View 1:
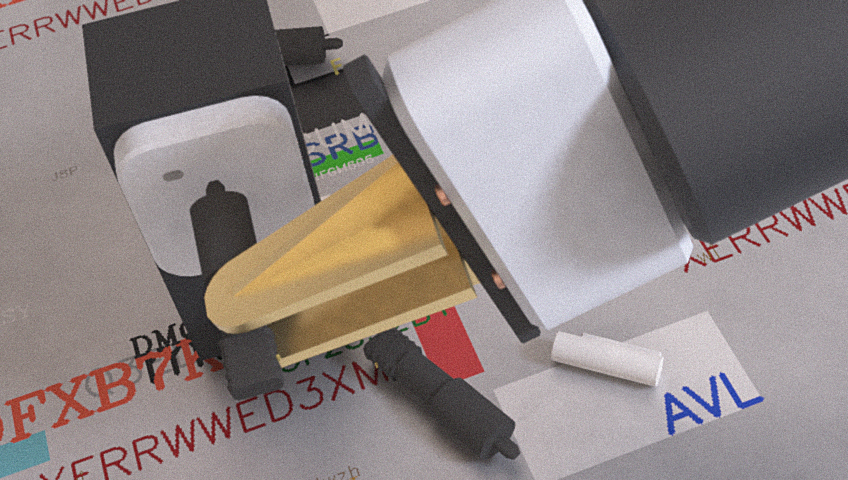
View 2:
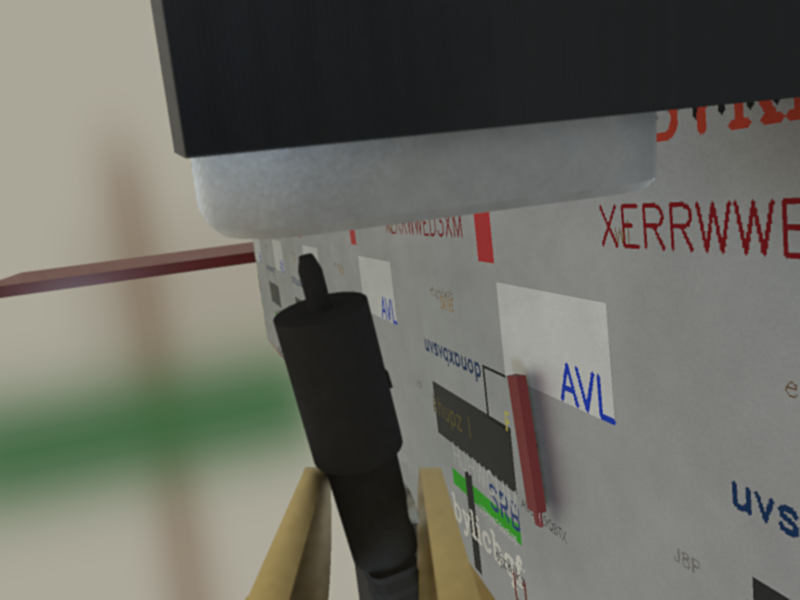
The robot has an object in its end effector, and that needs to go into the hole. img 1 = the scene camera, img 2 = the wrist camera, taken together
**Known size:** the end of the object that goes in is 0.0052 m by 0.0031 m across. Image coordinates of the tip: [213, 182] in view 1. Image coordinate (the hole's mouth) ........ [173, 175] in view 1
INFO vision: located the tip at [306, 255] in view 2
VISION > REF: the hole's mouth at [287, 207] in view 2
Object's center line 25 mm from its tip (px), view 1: [230, 262]
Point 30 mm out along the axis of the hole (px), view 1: [187, 261]
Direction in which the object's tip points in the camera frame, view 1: [-0.25, -0.83, 0.50]
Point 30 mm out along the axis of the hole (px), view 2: [310, 397]
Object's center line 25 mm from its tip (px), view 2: [349, 419]
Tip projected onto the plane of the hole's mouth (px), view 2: [301, 213]
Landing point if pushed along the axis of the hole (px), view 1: [210, 166]
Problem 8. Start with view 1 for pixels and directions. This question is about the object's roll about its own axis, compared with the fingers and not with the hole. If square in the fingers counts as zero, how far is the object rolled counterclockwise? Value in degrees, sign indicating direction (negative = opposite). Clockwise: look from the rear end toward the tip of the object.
-16
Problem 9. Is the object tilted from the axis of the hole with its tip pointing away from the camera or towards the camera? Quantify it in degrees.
8° towards
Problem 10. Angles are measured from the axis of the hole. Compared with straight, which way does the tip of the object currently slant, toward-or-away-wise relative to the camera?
Toward the camera
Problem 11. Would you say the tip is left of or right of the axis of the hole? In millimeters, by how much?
10.1 mm right
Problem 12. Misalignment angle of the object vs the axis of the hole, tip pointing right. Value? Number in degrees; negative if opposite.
-1
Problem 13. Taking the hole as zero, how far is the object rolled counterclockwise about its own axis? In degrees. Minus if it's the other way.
1
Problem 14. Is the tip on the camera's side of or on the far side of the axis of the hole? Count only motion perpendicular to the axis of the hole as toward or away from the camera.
Camera's side
